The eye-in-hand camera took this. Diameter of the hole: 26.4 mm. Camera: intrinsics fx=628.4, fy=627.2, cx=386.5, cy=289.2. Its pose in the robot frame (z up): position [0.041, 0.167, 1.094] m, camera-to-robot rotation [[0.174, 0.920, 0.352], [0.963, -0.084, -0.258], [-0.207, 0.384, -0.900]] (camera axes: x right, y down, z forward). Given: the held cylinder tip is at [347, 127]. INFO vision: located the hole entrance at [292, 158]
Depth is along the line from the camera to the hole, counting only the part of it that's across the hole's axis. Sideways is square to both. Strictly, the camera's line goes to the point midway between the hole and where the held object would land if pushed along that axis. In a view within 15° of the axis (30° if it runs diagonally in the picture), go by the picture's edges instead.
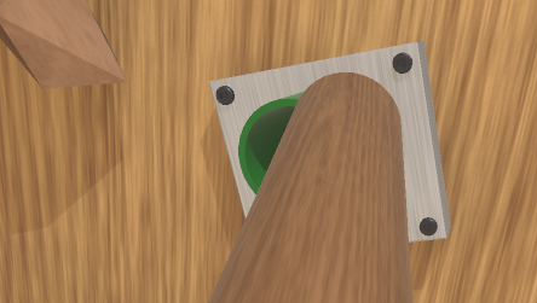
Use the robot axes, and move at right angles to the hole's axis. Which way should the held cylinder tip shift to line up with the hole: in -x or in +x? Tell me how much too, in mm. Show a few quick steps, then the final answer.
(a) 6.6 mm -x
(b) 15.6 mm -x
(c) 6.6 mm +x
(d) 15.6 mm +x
Move down in the image ≈ -0.1 mm, along [0.94, 0.33, 0.00]
Move away from the camera ≈ 20.2 mm, along [0.33, -0.94, 0.00]
x: -0.1 × 0.94 + 20.2 × 0.33 = 6.6 mm
So: c
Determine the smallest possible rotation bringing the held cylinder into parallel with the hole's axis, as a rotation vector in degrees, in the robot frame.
[10, -11, 0]
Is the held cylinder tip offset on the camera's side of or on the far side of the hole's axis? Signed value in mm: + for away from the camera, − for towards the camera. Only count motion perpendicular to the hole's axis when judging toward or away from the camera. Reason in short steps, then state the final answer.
Tip at [347, 127], hole at [292, 158]
Gap along the axis ≈ 9.8 mm
Pushed straight in, it lands at [357, 122]
Its miss has a component of 74.7 px towards the camera
Scale that way ≈ 3.7 px/mm
Offset = 74.7 / 3.7 = 20.2 mm
So: -20.2
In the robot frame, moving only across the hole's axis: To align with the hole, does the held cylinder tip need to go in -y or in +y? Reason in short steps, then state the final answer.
Move down in the image ≈ -0.1 mm, along [0.94, 0.33, 0.00]
Move away from the camera ≈ 20.2 mm, along [0.33, -0.94, 0.00]
y: -0.1 × 0.33 + 20.2 × -0.94 = -19.0 mm
So: -y
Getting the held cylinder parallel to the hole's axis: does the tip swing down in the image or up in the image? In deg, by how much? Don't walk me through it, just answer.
13 degrees down
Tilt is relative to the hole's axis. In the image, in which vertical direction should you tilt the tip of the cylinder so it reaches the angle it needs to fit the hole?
Down
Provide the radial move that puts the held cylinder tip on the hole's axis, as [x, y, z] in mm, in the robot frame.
[6.5, -19.1, 0.0]
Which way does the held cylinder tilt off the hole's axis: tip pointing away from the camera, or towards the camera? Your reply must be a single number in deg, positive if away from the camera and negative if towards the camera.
+6
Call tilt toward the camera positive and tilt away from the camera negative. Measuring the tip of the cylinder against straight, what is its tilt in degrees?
-6°
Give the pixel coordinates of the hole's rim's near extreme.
[334, 134]
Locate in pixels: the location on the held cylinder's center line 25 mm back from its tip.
[340, 166]
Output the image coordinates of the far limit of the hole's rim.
[253, 181]
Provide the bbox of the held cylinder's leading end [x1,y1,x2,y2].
[293, 72, 401, 178]
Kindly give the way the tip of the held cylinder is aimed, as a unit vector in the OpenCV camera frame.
[0.00, -0.53, 0.85]
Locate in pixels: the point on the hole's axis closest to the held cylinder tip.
[278, 166]
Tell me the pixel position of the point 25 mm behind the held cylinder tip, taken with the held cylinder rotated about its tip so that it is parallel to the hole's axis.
[313, 147]
